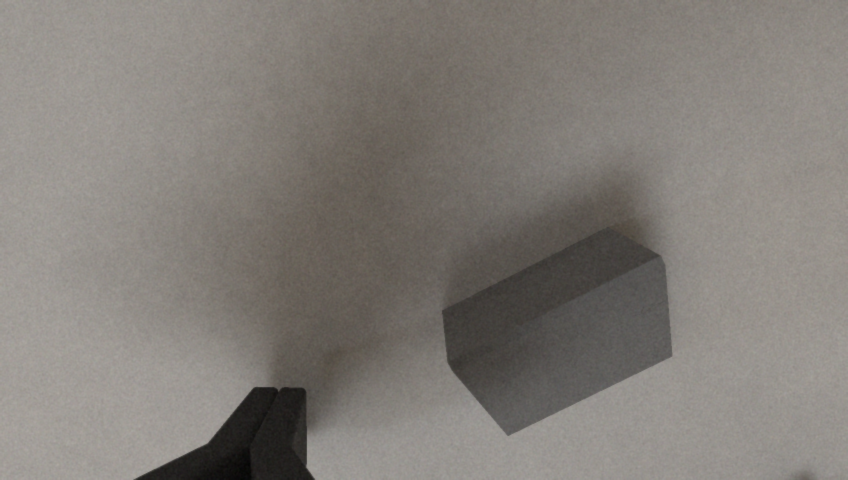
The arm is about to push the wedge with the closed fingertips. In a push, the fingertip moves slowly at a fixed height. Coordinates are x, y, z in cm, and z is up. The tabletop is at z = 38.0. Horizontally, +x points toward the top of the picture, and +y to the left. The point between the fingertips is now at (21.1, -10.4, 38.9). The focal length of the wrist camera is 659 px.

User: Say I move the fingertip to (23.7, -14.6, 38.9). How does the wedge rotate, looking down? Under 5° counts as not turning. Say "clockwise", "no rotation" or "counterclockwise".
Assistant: clockwise
